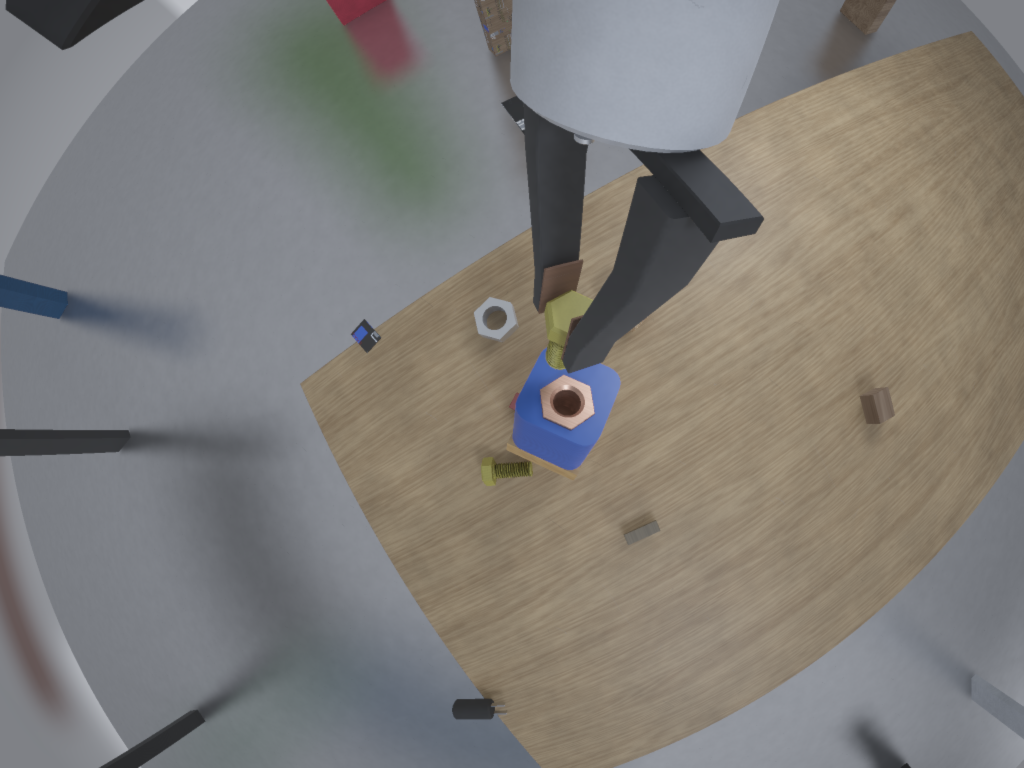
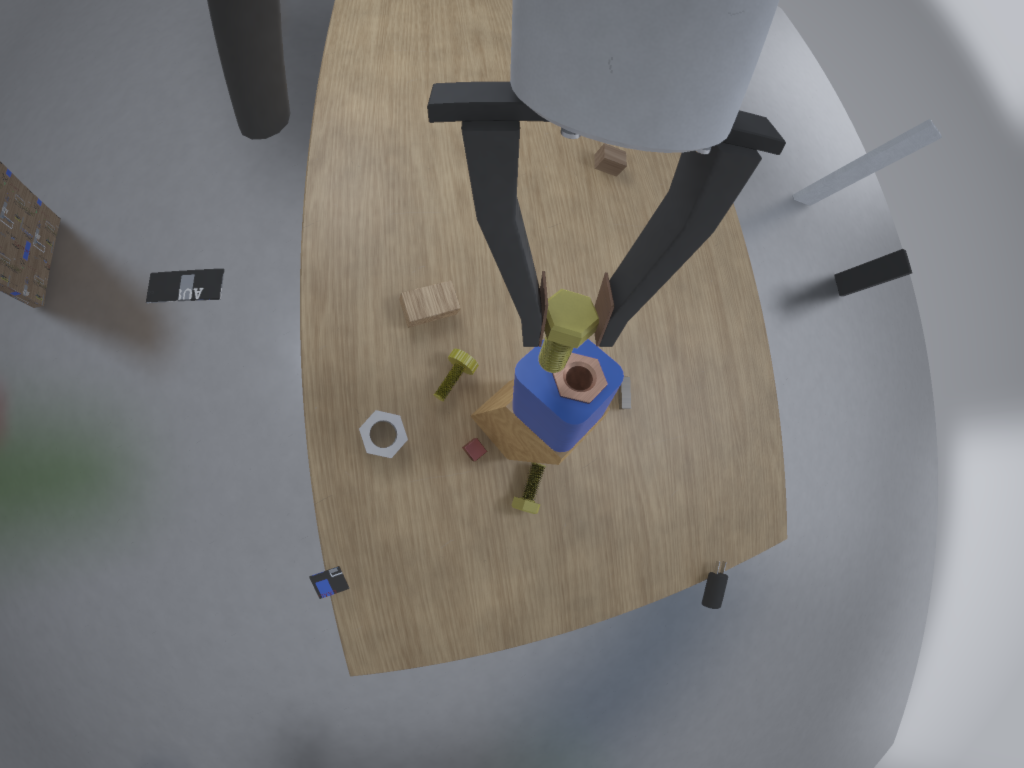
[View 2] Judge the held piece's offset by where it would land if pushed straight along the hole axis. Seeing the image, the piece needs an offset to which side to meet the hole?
The right
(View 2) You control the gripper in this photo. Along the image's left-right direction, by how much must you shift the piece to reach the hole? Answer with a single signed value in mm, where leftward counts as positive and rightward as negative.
-18 mm
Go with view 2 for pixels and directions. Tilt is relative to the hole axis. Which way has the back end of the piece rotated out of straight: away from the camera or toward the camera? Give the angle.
Away from the camera, 2°
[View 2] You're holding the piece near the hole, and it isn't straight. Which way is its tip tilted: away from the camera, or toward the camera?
toward
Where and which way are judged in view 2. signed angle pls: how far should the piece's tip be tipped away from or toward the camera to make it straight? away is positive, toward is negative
+2°
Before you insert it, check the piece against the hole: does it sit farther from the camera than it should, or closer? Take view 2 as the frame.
Closer
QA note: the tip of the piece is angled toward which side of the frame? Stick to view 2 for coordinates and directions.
Left
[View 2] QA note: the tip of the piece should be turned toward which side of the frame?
Right
